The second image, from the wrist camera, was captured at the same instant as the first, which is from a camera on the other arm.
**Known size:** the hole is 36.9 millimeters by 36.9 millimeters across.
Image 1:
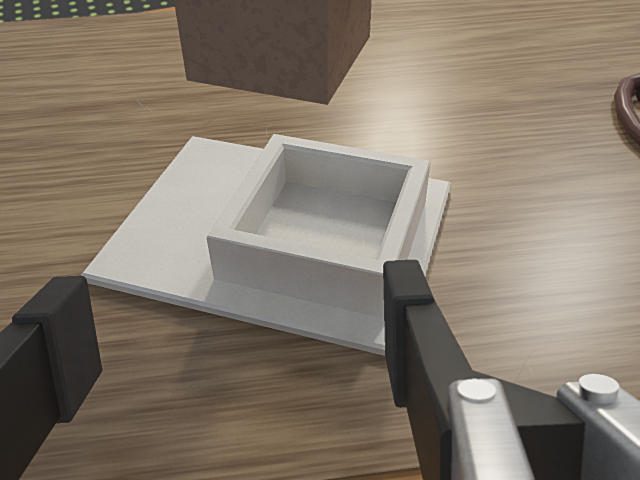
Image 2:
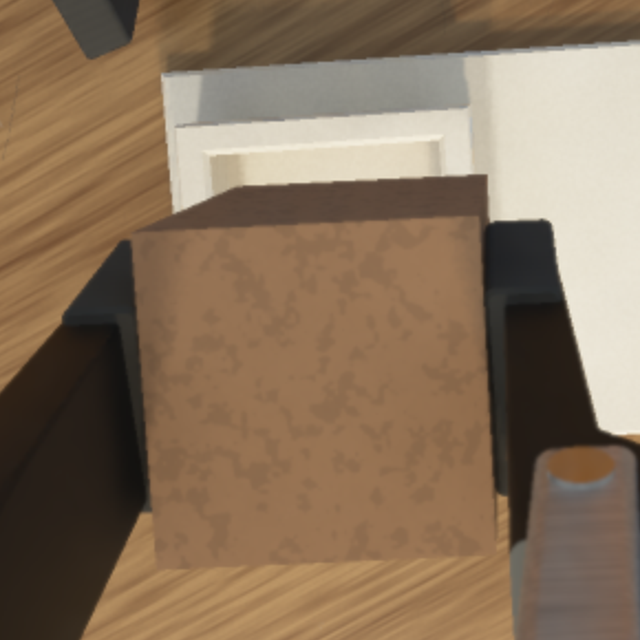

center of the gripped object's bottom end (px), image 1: (282, 57)
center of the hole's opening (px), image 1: (325, 195)
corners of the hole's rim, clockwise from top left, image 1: (283, 145), (408, 167), (375, 256), (233, 227)
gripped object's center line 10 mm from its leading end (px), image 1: (280, 15)
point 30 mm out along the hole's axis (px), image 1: (323, 96)
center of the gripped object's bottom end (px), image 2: (369, 303)
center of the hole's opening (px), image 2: (332, 262)
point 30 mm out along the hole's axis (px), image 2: (303, 295)
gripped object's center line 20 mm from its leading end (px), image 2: (349, 337)
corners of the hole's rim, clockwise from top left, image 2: (208, 155), (438, 140), (454, 367), (227, 382)
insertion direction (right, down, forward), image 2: [0.00, -0.08, 1.00]
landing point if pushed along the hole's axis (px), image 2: (393, 260)
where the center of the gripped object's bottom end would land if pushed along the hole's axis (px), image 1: (290, 188)
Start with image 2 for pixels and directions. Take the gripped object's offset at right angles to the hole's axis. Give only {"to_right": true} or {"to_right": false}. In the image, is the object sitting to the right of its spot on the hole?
{"to_right": true}
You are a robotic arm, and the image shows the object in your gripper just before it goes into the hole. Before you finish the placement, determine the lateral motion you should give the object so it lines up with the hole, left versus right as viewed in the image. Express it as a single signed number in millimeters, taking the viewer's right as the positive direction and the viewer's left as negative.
-9.9 mm
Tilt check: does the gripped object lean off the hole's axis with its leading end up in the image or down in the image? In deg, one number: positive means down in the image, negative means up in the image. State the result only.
-0.3
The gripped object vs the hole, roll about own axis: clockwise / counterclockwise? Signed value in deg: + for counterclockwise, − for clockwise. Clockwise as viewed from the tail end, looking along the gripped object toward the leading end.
-1.0
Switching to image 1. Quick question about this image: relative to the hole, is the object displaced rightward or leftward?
It's displaced leftward.
